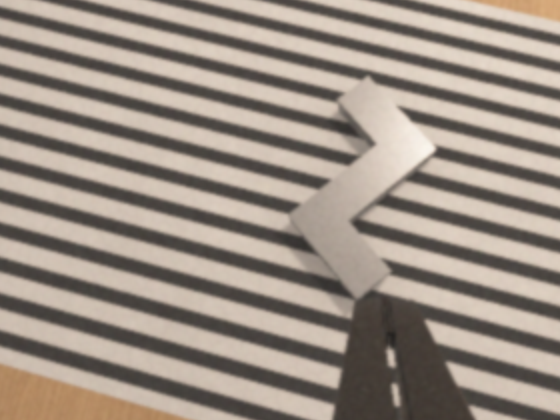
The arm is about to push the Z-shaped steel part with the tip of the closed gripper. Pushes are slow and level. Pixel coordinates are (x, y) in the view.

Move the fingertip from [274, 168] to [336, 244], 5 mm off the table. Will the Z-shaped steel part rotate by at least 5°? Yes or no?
Yes
